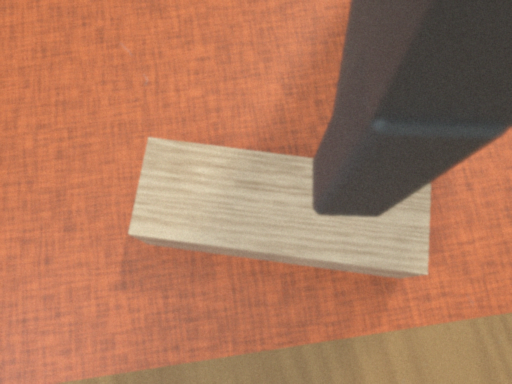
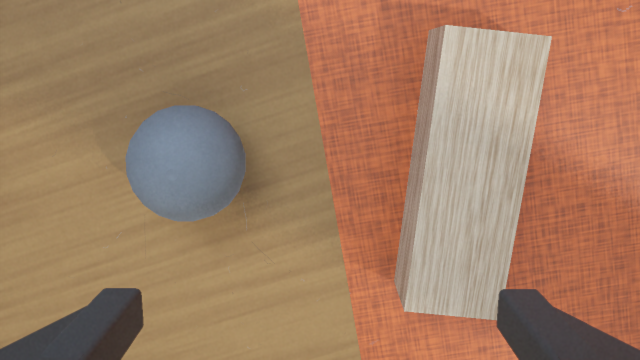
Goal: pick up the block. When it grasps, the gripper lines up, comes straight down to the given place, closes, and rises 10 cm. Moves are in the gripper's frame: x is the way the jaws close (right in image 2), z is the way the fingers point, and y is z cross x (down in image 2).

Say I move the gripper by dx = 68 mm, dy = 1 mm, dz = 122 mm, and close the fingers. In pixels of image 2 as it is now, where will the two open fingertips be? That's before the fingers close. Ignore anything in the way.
[394, 186] and [566, 186]

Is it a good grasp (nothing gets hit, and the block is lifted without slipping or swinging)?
No.

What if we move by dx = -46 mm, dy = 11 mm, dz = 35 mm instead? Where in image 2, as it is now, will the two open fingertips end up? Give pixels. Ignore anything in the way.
[16, 288] and [283, 289]

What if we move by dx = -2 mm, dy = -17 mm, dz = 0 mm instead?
[129, 231] and [493, 231]

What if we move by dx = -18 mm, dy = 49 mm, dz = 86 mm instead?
[176, 329] and [369, 329]

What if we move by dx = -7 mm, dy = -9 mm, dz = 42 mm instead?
[164, 212] and [427, 213]

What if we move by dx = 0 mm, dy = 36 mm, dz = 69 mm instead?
[213, 318] and [426, 319]

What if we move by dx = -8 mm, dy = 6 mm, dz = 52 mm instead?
[172, 252] and [414, 253]
